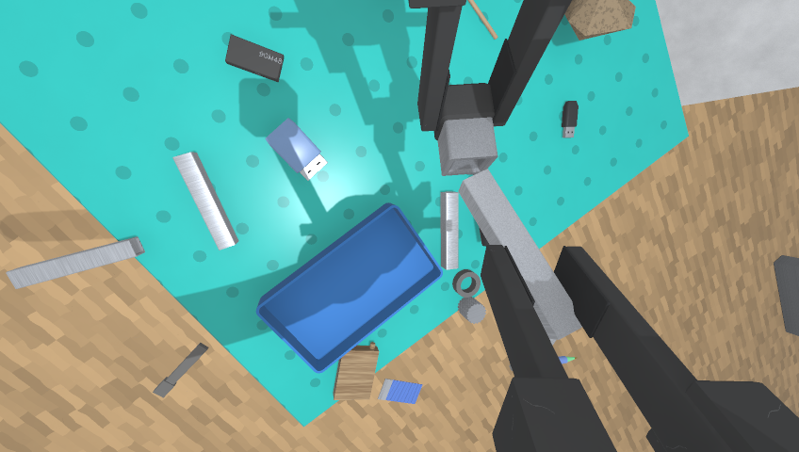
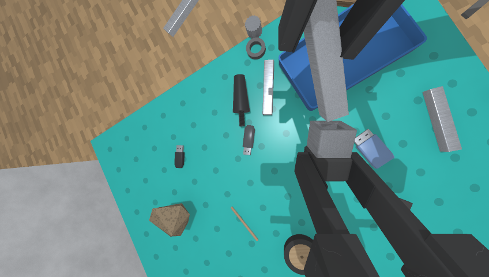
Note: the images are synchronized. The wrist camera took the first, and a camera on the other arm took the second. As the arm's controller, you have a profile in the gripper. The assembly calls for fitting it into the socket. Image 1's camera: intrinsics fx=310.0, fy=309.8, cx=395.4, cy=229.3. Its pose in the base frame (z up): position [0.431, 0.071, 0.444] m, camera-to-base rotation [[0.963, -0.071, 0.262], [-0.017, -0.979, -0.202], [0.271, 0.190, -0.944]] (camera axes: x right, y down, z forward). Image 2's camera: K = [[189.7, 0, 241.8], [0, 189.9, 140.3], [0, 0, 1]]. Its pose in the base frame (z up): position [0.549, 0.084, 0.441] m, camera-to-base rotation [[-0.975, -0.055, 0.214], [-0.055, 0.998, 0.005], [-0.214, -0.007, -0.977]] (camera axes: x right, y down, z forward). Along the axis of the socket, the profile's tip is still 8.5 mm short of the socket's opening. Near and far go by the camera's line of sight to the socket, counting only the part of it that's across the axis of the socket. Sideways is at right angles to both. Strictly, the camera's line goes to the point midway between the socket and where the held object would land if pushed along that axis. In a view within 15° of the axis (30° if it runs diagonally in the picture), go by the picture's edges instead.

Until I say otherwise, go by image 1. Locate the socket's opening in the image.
(468, 166)
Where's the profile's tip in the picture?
(472, 180)
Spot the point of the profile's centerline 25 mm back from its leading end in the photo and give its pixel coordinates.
(497, 220)
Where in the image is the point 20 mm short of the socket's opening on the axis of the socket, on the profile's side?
(472, 202)
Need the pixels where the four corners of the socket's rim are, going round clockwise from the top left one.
(456, 161), (487, 159), (478, 170), (450, 173)
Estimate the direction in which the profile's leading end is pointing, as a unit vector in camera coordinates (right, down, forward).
[-0.44, -0.86, 0.26]
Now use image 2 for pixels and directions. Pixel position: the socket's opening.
(331, 125)
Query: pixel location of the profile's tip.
(333, 114)
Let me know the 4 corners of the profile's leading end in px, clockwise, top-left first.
(318, 114), (338, 107), (349, 114), (327, 122)
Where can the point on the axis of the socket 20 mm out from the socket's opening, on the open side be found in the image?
(336, 97)
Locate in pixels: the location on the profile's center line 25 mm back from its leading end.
(328, 80)
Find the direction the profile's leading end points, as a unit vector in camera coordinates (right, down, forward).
[0.35, 0.82, 0.46]
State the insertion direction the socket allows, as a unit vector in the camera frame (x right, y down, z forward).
[0.00, 0.93, 0.37]
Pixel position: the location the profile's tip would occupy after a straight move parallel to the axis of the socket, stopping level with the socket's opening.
(331, 125)
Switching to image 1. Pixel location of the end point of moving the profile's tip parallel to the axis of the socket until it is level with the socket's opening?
(470, 165)
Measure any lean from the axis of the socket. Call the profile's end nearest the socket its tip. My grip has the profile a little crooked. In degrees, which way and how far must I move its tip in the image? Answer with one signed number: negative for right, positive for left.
-22°
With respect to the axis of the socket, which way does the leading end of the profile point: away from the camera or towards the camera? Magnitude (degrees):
1° away
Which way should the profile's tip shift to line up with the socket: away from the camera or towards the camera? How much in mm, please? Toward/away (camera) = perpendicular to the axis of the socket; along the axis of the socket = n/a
1.0 mm away
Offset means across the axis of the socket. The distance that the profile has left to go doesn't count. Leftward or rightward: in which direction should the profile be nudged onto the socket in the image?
Leftward
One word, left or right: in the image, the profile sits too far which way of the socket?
right
